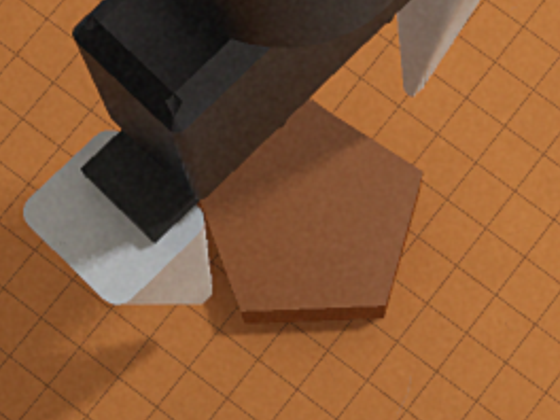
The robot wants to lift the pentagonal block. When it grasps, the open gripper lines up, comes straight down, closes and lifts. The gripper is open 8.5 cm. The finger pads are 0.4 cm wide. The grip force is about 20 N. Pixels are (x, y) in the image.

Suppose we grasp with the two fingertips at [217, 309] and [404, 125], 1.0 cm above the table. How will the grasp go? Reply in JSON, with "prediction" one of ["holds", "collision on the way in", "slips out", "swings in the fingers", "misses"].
{"prediction": "holds"}
